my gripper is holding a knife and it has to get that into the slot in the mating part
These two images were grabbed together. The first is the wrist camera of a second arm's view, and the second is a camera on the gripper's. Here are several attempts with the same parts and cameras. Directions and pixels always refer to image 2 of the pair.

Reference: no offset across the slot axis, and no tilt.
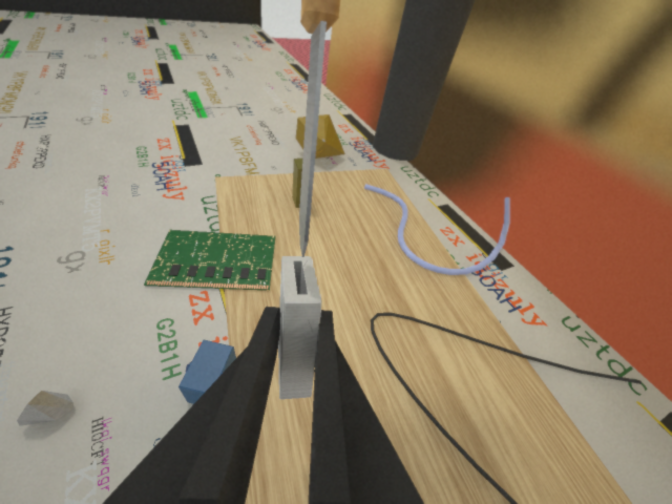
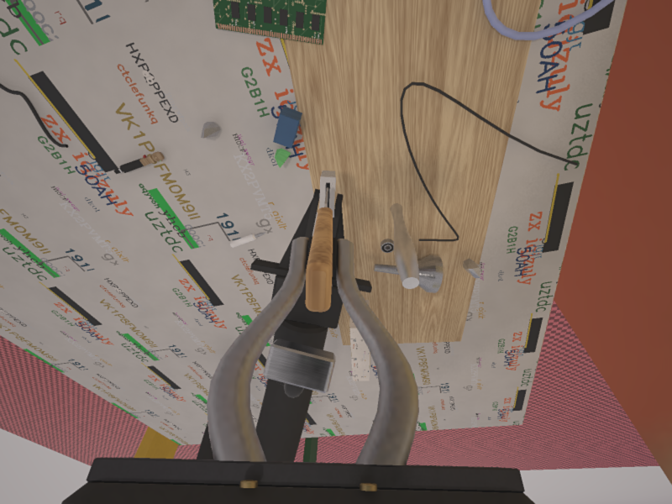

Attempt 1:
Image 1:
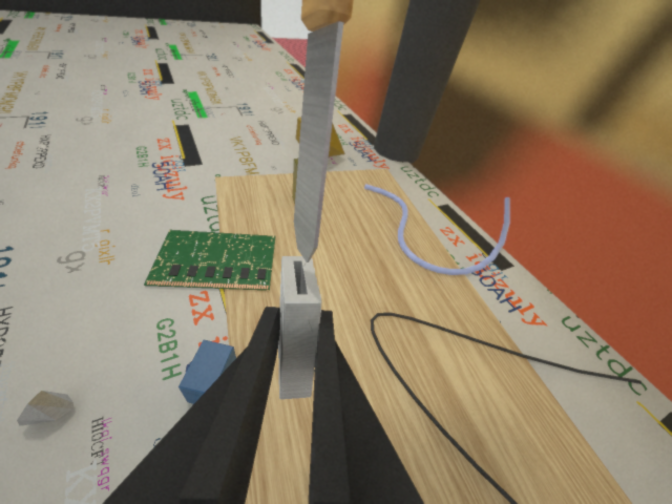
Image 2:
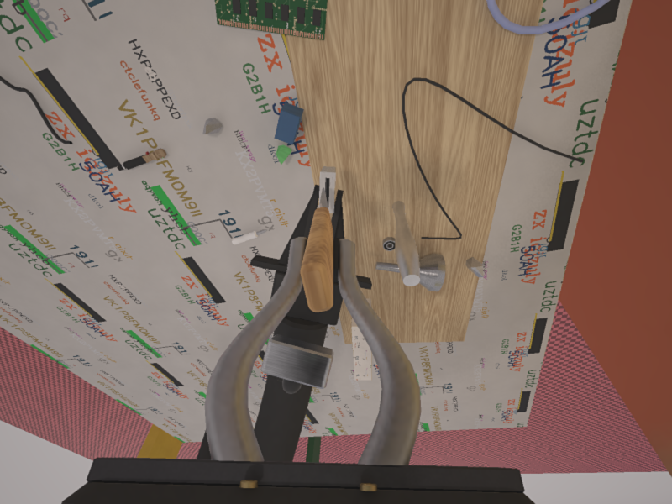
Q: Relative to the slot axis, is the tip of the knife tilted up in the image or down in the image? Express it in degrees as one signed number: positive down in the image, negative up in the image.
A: 0
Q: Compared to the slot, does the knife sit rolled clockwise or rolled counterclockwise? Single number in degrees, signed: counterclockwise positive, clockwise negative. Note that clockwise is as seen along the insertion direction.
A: +13
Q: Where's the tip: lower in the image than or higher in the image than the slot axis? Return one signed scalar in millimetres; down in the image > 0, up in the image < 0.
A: +3.6
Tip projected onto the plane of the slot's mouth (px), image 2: x=326, y=197

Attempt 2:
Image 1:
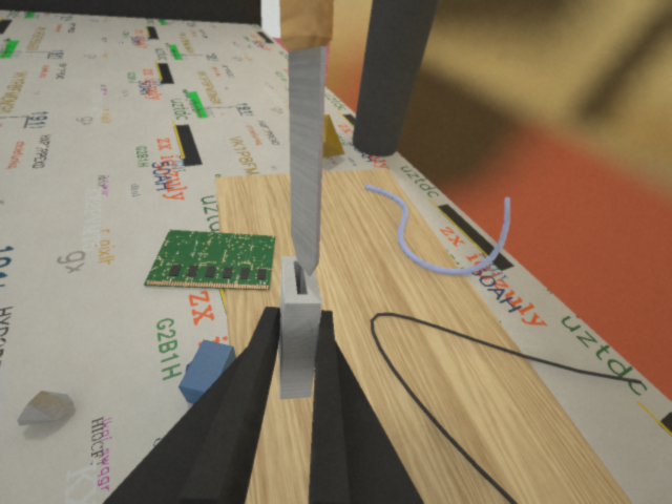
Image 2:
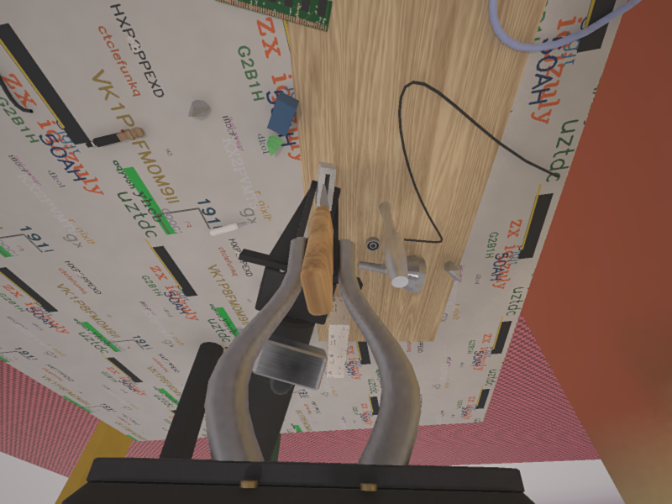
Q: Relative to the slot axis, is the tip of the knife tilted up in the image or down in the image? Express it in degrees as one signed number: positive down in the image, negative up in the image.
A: -1
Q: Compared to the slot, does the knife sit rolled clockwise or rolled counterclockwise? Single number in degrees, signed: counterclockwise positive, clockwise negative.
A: +17
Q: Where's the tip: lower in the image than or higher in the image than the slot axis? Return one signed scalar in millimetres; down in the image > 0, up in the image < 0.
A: +3.8
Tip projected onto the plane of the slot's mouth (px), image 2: x=326, y=194

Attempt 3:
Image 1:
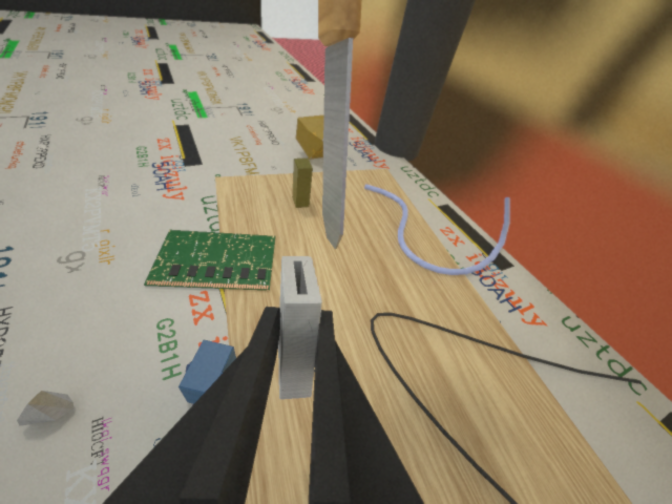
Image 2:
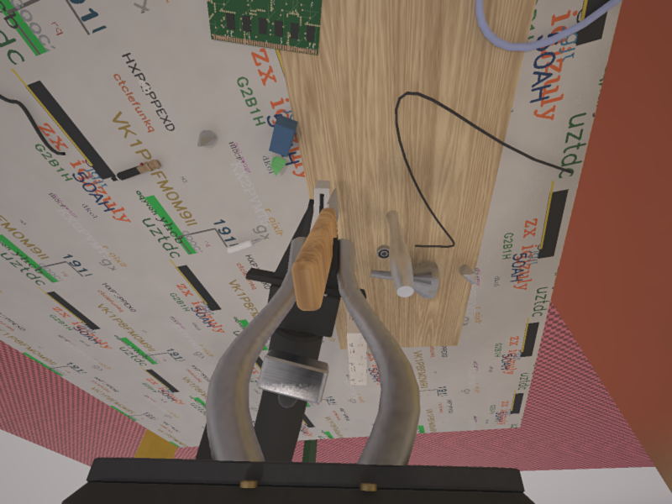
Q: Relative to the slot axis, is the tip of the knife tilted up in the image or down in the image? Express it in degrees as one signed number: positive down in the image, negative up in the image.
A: 0
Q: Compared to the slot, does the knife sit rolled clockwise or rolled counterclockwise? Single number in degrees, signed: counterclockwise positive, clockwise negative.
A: +8
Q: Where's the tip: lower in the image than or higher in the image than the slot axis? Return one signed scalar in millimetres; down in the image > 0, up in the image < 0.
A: -7.8
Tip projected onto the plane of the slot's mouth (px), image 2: x=337, y=198

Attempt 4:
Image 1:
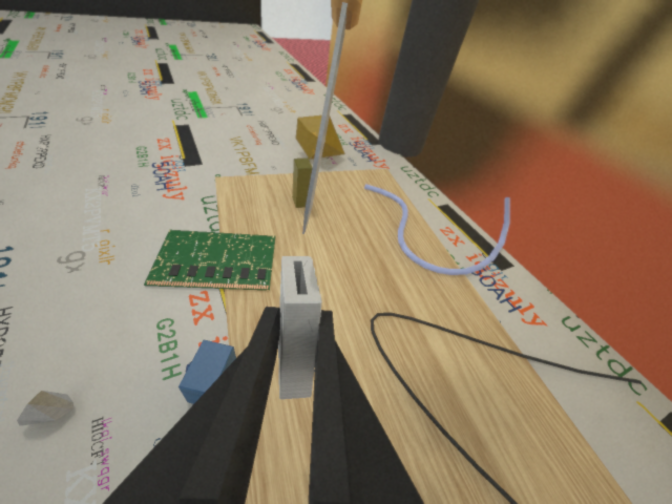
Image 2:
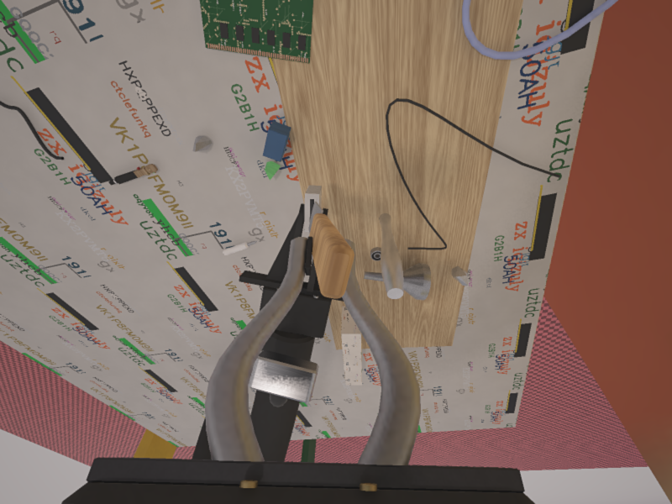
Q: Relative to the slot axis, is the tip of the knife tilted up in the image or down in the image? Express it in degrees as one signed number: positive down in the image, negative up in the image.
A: +6
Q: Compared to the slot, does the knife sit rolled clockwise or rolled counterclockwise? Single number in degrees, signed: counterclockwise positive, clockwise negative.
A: -11
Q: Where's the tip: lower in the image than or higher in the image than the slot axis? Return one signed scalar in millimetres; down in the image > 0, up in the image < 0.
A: -3.4
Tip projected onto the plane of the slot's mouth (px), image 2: x=313, y=209

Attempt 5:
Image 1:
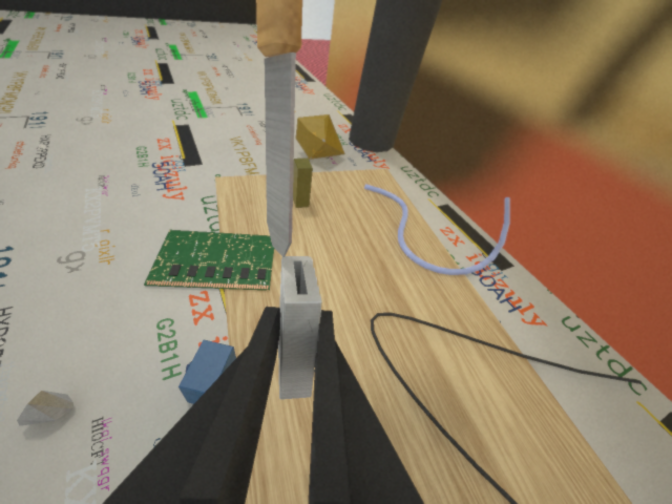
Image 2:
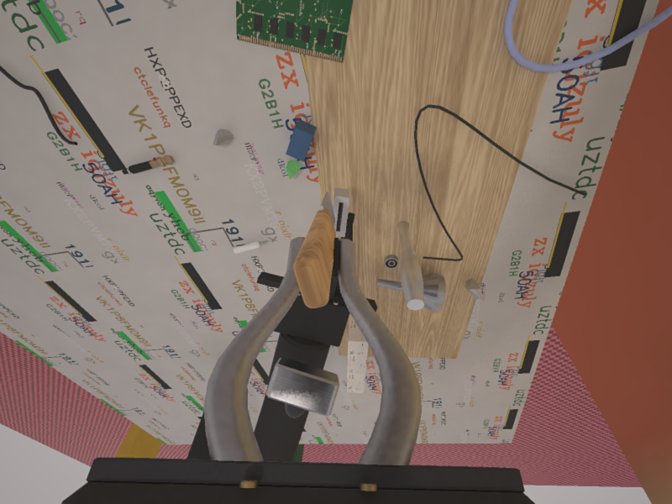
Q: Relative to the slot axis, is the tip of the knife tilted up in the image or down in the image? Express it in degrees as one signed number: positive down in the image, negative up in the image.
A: +1
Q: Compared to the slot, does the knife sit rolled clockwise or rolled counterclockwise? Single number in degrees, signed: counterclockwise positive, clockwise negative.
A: +21
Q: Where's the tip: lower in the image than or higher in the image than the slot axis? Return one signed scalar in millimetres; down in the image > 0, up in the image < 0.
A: -11.3
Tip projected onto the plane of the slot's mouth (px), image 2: x=331, y=203
